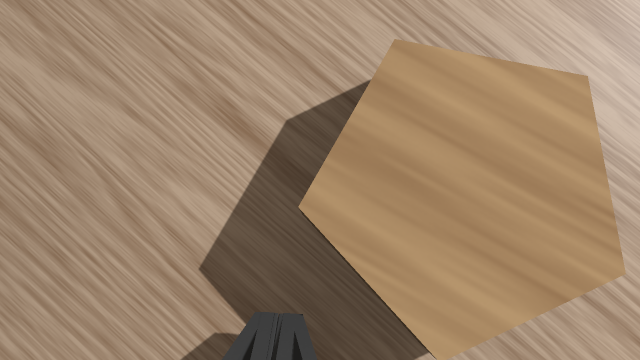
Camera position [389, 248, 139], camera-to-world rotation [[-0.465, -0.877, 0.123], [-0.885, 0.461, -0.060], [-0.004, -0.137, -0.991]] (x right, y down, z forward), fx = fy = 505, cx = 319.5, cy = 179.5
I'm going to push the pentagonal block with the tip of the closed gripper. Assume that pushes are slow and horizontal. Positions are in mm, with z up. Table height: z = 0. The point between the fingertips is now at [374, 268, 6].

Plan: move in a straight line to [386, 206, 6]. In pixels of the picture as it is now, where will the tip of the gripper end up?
[468, 185]

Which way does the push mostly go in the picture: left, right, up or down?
right

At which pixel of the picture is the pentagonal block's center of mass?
[455, 193]

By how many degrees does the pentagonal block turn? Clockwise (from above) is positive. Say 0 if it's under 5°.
0
